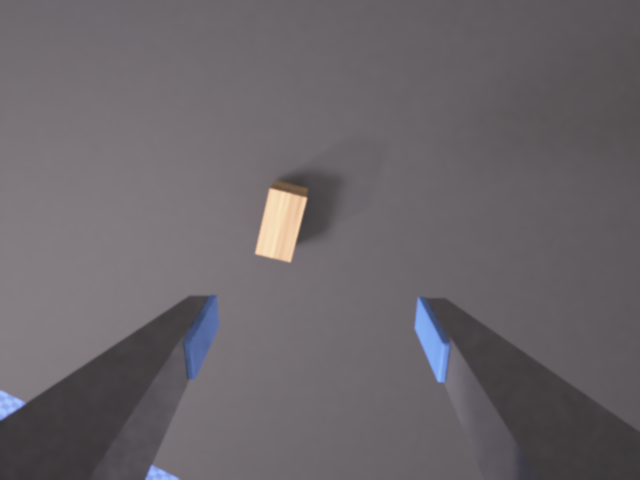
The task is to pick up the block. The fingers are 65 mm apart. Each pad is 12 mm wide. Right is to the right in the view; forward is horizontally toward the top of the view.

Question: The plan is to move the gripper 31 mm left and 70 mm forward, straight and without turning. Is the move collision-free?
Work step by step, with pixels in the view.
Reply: Path of the gripper's tip: [317, 311] to [204, 81]
Height above the table: 147 mm to 147 mm
Nothing is in the way.
Answer: Yes

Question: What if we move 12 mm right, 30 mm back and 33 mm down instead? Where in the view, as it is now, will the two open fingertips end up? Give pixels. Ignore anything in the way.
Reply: [270, 334] and [420, 336]

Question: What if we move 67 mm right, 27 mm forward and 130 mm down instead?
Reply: [374, 169] and [479, 170]

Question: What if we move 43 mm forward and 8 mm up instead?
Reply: [198, 184] and [435, 187]

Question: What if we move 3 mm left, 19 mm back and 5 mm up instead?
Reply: [211, 368] and [407, 370]

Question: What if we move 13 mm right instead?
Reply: [258, 310] and [456, 312]

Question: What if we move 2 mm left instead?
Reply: [211, 310] and [408, 312]

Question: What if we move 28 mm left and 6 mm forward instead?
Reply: [129, 293] and [330, 295]

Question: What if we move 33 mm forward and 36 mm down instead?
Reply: [233, 189] and [401, 191]
